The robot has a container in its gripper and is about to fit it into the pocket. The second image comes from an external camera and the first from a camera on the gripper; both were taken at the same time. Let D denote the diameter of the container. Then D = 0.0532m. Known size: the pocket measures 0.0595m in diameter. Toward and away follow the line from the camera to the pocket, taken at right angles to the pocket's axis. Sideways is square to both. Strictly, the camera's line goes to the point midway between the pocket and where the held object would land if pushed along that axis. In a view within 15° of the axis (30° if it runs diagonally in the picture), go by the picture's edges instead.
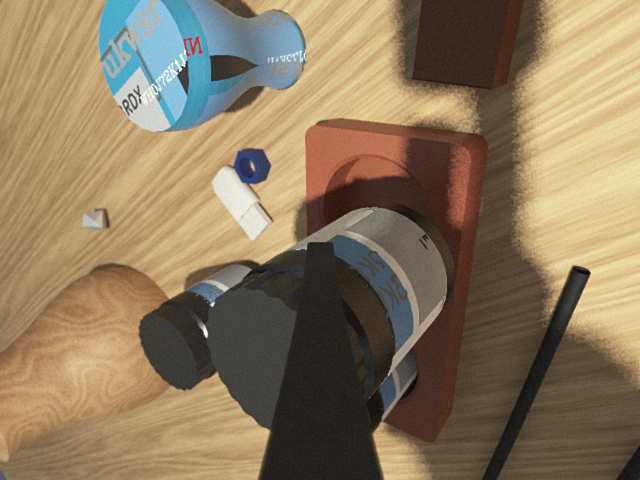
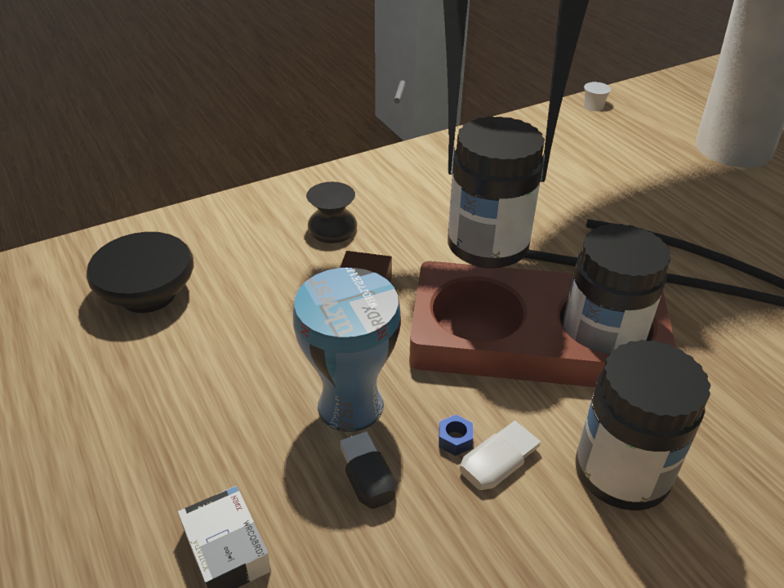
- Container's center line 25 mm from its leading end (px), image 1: (362, 288)
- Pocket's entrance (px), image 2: (478, 307)
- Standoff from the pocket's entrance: 31 mm
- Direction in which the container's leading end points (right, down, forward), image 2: [-0.01, 0.75, 0.66]
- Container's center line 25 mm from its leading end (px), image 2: (491, 212)
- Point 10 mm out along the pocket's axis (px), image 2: (479, 295)
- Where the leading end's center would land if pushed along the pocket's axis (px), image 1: (424, 236)
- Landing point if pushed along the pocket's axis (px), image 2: (483, 281)
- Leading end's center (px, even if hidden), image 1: (392, 262)
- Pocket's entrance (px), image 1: (372, 219)
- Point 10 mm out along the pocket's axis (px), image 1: (361, 225)

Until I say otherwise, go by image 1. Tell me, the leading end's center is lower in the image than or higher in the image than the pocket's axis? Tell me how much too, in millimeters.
21 mm lower

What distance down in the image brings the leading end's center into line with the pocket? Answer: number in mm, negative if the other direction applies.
-21
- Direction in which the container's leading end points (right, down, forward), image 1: [0.56, -0.35, 0.75]
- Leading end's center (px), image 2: (487, 244)

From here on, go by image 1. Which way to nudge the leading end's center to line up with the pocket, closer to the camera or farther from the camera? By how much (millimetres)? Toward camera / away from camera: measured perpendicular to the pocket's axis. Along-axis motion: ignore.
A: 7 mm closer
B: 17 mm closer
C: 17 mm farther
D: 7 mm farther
C

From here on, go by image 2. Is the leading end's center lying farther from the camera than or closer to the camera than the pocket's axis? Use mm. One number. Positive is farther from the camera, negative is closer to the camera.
27

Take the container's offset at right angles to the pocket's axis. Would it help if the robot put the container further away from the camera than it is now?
No
